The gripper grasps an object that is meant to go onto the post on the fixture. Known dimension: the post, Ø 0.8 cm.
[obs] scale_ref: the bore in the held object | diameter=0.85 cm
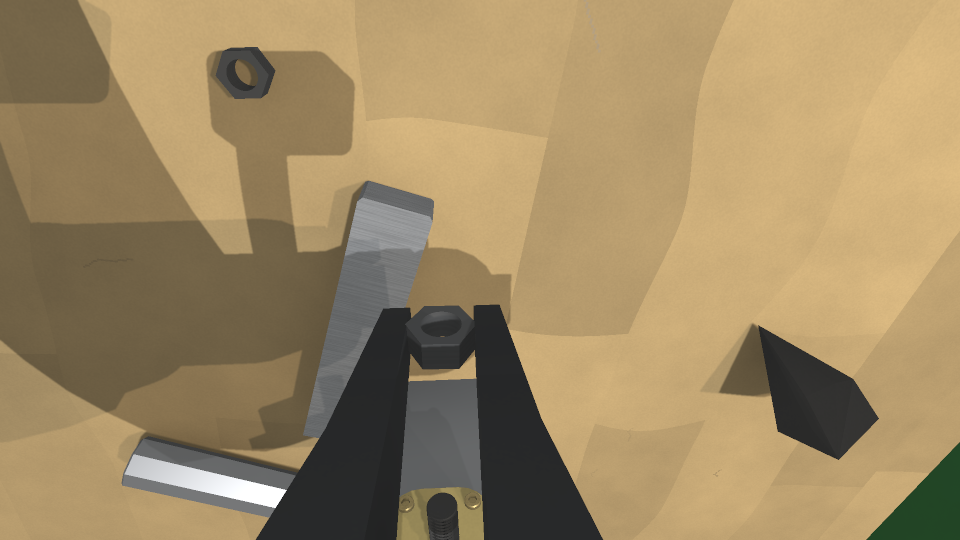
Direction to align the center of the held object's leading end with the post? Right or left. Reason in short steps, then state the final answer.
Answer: Leading end at (441, 349), post at (441, 505)
Gap along the axis ≈ 45.9 mm
Pushed straight on, it lands at (450, 484)
Its miss has a component of 10.4 px right
Scale that way ≈ 3.94 px/mm
Offset = 10.4 / 3.94 = 2.6 mm
=> left
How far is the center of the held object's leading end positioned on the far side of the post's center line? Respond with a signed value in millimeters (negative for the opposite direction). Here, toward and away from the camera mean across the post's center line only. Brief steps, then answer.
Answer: Leading end at (441, 349), post at (441, 505)
Gap along the axis ≈ 45.9 mm
Pushed straight on, it lands at (450, 484)
Its miss has a component of 19.8 px away from the camera
Scale that way ≈ 3.52 px/mm
Offset = 19.8 / 3.52 = 5.6 mm
=> 5.6
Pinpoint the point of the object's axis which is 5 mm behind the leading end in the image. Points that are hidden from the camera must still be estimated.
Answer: (441, 330)
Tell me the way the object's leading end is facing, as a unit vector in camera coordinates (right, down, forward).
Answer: [-0.02, 0.85, 0.52]
